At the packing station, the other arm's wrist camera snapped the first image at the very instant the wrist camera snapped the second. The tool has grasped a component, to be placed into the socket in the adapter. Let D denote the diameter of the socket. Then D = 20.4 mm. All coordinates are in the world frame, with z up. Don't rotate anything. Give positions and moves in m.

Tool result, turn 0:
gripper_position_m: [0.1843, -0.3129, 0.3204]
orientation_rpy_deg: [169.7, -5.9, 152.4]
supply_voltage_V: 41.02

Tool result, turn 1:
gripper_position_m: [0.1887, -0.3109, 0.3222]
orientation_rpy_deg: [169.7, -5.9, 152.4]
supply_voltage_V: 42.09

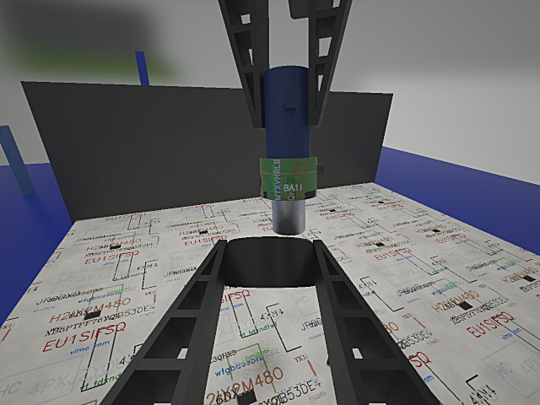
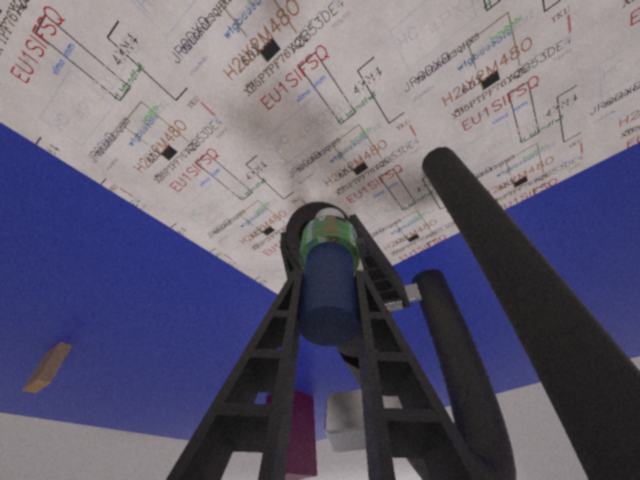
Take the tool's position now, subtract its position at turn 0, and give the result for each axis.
[0.0044, 0.0020, 0.0018]
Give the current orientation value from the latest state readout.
[169.7, -5.9, 152.4]
